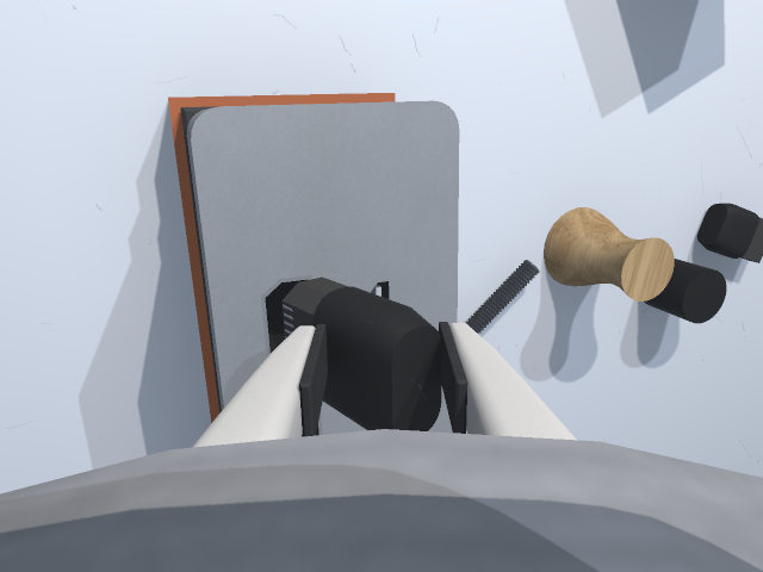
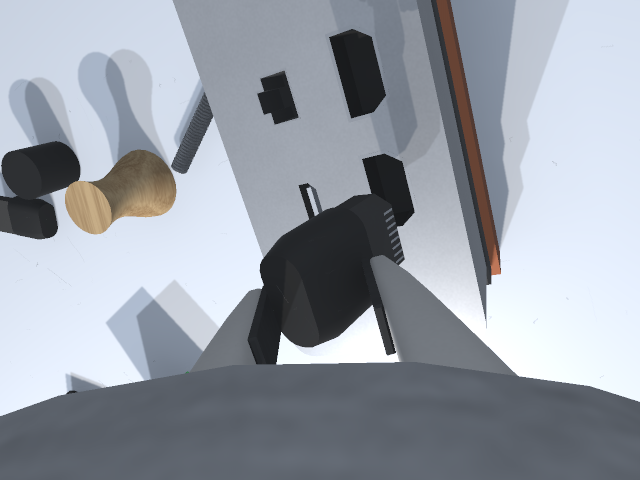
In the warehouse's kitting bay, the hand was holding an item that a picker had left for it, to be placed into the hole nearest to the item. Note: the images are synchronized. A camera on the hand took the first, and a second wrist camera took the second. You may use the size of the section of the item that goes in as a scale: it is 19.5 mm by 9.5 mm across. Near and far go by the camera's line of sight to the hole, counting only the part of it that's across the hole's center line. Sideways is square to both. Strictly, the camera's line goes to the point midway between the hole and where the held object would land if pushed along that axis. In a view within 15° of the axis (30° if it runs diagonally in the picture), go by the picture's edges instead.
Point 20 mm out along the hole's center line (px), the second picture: (374, 215)
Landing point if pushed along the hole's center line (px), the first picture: (288, 302)
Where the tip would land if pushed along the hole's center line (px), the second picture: (394, 209)
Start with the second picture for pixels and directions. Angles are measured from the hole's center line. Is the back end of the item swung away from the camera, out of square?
Yes
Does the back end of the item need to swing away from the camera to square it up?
No
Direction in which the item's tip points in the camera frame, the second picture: [0.60, -0.40, 0.69]
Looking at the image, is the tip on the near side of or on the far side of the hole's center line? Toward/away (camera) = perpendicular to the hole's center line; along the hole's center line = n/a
Far side
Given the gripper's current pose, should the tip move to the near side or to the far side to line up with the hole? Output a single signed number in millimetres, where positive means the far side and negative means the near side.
-3.9
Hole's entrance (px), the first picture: (289, 323)
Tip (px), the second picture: (381, 232)
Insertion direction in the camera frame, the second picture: [0.31, -0.37, 0.88]
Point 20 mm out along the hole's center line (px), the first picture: (308, 356)
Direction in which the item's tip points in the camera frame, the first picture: [-0.63, -0.21, 0.74]
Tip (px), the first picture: (304, 327)
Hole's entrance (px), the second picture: (389, 191)
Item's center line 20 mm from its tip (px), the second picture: (332, 270)
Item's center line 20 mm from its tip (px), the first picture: (364, 357)
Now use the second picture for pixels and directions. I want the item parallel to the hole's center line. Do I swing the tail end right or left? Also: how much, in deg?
14° right
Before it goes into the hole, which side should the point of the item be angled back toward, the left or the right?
It should be angled back toward the left.
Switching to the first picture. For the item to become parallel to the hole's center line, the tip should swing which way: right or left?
Right
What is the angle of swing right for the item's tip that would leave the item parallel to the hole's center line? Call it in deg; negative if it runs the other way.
18
